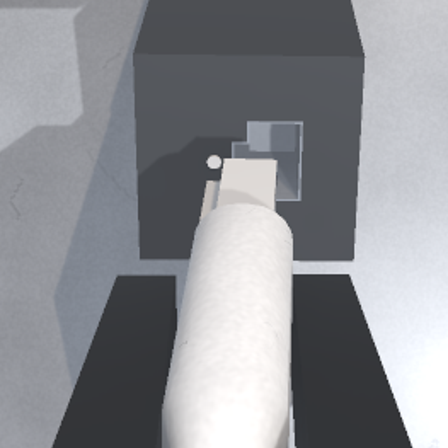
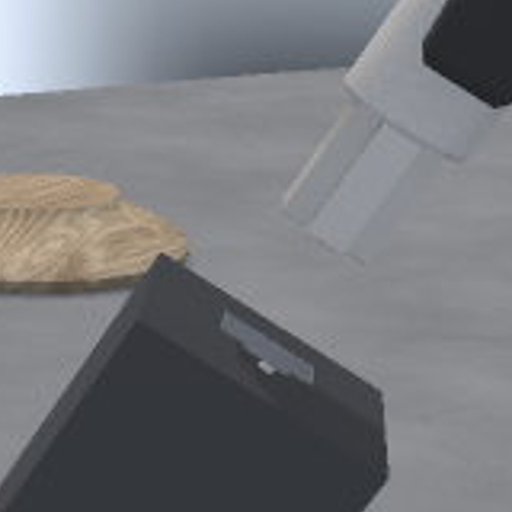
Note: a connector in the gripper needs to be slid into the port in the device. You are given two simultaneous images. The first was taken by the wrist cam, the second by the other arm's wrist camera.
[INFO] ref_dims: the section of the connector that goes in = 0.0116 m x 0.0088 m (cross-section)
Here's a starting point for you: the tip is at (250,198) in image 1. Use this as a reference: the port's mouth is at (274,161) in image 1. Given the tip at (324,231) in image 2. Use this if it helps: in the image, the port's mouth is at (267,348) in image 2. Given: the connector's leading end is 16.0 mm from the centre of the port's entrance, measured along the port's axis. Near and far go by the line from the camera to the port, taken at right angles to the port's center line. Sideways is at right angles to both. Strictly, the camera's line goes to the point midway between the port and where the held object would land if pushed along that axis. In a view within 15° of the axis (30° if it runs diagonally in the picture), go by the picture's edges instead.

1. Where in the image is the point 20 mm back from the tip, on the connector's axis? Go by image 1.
(241,288)
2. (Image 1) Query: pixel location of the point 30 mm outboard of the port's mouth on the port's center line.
(277,283)
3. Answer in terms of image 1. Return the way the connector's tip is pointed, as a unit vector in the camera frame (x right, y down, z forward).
[0.03, -0.36, 0.93]
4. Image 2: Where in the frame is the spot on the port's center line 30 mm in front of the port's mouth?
(421,139)
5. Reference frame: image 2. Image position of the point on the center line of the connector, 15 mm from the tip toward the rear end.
(403,122)
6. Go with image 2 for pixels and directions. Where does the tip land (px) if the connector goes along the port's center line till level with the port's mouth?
(244,341)
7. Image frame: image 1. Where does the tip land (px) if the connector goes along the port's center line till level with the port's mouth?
(251,141)
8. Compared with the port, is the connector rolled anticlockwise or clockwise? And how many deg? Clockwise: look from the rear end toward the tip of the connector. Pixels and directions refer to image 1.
0 degrees
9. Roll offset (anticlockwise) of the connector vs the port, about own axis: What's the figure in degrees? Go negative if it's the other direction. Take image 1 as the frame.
0
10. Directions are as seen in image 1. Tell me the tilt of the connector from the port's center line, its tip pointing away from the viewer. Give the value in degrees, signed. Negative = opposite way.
0
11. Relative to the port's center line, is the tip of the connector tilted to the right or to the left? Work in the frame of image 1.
right
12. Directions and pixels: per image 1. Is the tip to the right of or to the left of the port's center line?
left
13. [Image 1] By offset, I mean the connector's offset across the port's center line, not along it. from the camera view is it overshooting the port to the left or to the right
to the left
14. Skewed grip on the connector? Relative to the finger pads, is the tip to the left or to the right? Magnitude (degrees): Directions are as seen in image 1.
right, 4 degrees
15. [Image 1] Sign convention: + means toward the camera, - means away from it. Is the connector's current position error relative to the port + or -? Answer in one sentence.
The error is +.
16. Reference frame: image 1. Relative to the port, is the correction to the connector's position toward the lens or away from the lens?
Away from the lens
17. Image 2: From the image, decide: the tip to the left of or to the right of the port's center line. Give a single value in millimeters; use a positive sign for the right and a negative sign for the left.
-2.7
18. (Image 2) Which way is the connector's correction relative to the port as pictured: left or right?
Right
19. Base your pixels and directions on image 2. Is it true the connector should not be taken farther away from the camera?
No
